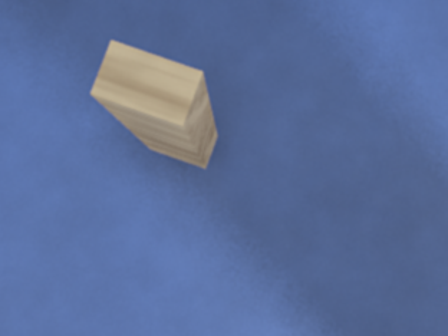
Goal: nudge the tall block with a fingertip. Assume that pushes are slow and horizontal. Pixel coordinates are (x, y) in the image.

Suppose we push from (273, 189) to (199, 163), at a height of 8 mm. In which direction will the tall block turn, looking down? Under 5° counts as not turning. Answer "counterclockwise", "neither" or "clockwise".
clockwise

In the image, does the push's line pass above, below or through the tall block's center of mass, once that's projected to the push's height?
Below it

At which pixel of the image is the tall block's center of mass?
(170, 120)

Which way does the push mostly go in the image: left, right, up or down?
left
